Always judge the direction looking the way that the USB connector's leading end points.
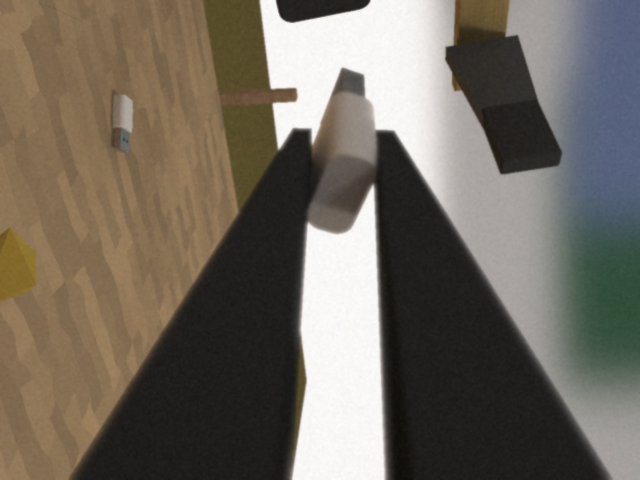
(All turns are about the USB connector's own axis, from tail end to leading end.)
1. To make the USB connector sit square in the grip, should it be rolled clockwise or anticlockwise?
anticlockwise
